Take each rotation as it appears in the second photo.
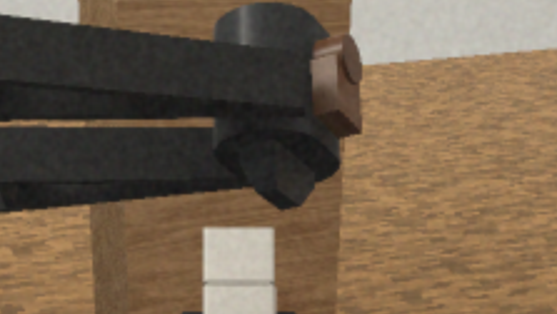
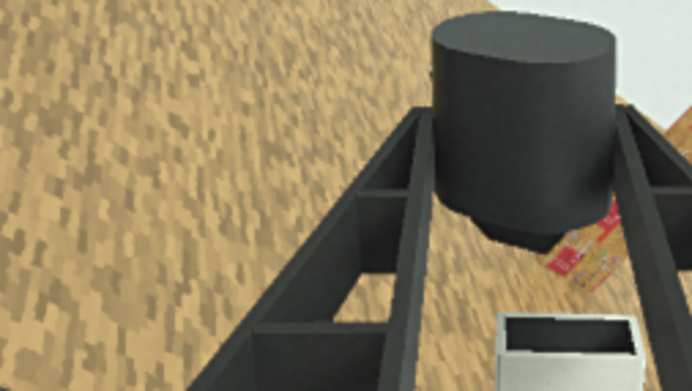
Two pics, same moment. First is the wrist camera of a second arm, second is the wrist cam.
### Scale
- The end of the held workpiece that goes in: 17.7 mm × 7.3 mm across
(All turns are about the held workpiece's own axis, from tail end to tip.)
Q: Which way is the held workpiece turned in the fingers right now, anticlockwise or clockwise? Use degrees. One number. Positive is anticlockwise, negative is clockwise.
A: -29
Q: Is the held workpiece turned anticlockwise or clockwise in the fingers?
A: Clockwise
